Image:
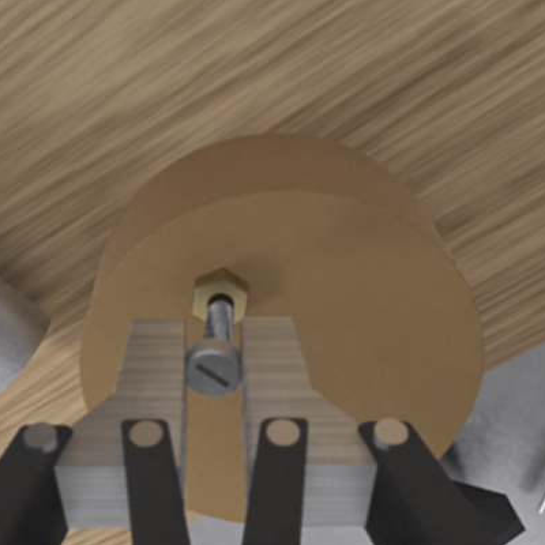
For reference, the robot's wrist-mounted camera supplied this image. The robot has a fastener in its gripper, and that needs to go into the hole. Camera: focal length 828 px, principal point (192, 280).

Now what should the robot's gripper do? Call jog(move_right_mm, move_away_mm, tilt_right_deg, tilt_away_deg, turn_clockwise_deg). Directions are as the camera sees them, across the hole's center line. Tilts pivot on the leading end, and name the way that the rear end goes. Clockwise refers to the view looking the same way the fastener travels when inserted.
jog(0.0, 2.6, 5, 0, 0)
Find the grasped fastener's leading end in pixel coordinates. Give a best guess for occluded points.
(221, 312)
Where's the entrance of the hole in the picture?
(220, 305)
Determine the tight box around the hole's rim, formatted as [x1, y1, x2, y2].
[206, 292, 234, 316]
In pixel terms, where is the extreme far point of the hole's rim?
(221, 316)
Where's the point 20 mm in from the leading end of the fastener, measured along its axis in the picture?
(212, 375)
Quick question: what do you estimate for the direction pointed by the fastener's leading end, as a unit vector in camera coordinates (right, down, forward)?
[0.10, -0.48, 0.87]
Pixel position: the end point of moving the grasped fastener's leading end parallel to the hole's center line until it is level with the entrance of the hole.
(220, 293)
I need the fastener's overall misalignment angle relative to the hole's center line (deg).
4.7°
